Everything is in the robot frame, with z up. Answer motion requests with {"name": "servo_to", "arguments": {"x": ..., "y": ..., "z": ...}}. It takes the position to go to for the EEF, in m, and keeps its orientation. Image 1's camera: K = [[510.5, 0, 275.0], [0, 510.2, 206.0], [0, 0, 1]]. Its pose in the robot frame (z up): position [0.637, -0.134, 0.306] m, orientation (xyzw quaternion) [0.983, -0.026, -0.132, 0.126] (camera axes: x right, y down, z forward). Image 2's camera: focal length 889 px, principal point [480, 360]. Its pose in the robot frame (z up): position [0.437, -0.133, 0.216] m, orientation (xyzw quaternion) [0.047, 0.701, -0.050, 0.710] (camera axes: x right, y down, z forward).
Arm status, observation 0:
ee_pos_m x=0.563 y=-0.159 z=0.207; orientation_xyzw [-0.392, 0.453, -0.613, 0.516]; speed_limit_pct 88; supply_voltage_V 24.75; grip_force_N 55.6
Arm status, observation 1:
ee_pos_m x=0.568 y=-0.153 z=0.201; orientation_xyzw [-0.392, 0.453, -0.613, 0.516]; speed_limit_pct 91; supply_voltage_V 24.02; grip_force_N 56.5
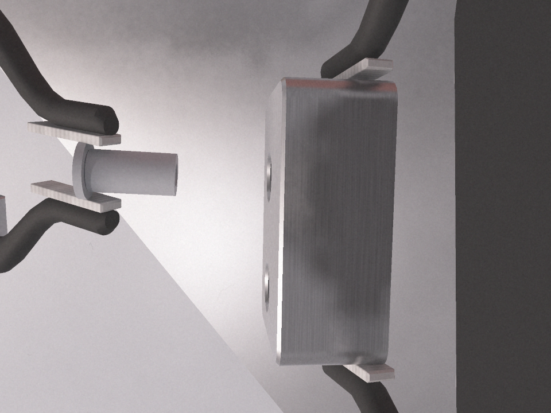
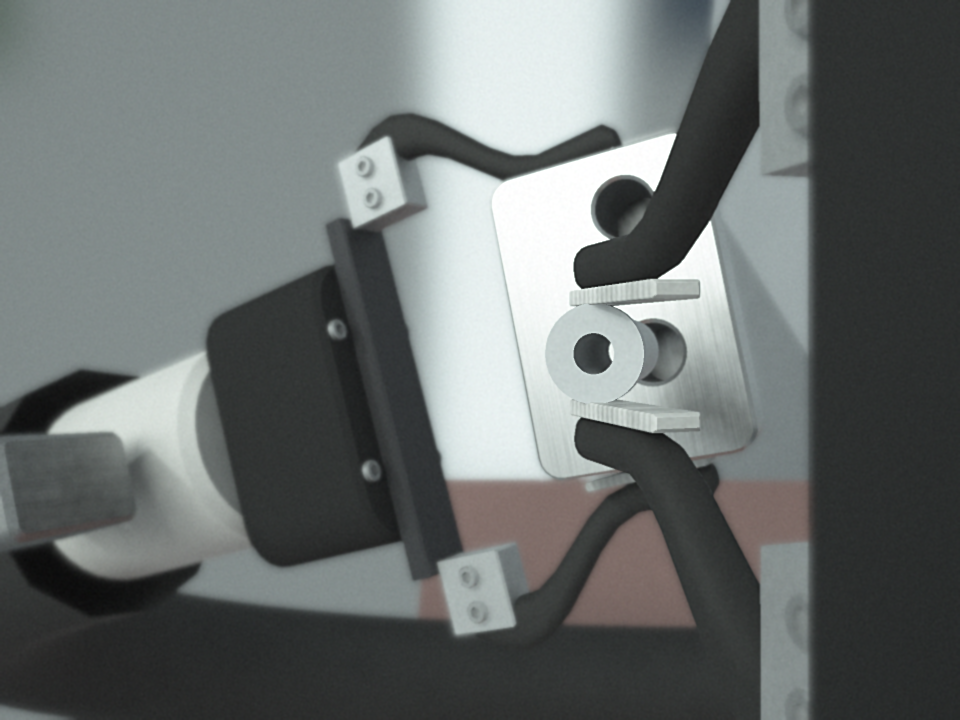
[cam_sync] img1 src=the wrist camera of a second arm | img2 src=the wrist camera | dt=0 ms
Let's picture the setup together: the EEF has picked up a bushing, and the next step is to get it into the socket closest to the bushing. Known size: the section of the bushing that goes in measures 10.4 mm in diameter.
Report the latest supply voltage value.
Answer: 24.02 V
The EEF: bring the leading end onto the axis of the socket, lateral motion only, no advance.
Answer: {"name": "servo_to", "arguments": {"x": 0.568, "y": -0.153, "z": 0.201}}
